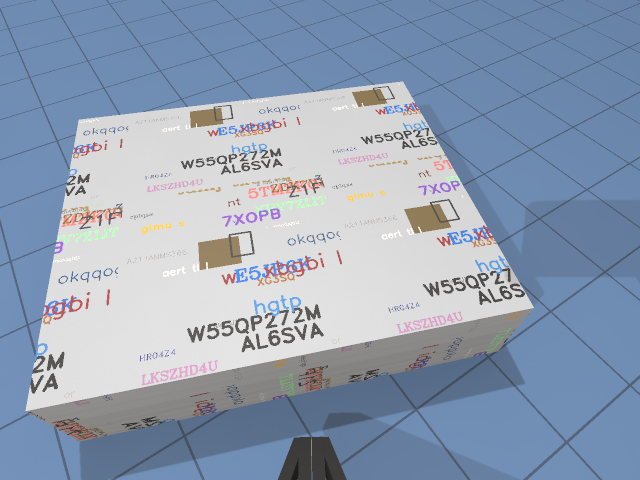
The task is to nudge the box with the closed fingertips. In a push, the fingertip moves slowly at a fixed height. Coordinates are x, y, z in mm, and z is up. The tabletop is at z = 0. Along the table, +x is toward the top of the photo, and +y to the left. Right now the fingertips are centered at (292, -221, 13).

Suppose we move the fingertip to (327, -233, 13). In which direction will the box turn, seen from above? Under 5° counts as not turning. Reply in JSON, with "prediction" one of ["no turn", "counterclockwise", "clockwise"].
{"prediction": "counterclockwise"}
